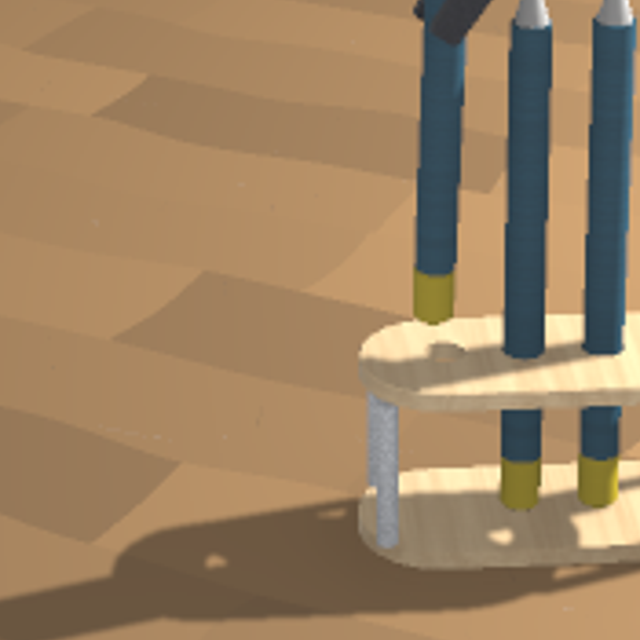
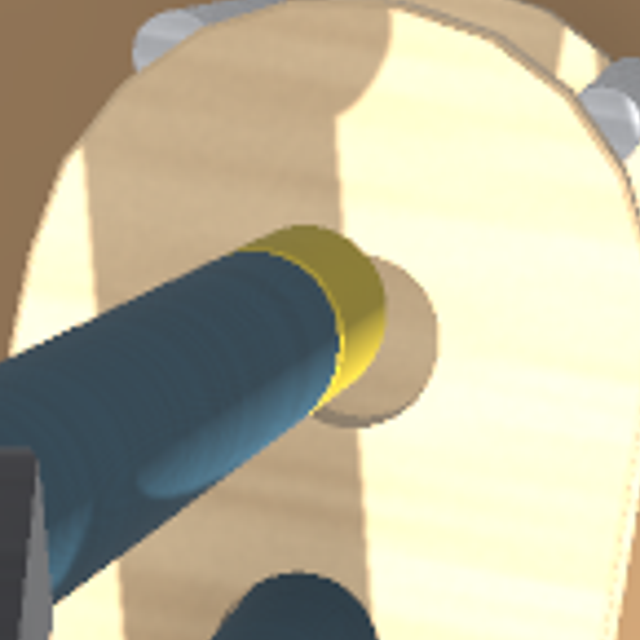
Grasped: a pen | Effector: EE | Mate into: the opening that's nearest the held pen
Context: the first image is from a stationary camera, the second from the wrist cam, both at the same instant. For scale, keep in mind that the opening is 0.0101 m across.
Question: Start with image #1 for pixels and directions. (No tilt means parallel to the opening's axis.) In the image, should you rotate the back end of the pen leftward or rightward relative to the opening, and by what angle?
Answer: Leftward, 1.6°
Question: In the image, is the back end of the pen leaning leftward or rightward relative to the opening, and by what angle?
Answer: Rightward, 1.6°
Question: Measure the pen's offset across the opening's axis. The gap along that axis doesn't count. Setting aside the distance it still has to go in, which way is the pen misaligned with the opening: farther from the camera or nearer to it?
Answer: Nearer
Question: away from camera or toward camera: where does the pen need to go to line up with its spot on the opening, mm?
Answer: away from camera, 2.2 mm
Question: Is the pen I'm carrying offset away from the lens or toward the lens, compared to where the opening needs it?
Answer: It's offset toward the lens.
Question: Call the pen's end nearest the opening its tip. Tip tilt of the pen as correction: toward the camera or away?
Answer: As correction, the tip should be tilted 4.0° toward the camera.
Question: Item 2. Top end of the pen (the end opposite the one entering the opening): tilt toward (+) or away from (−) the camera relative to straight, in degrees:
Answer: 4.0°
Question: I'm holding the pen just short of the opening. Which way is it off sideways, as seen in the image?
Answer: Left.
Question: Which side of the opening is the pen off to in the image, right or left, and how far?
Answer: Left, 2.6 mm
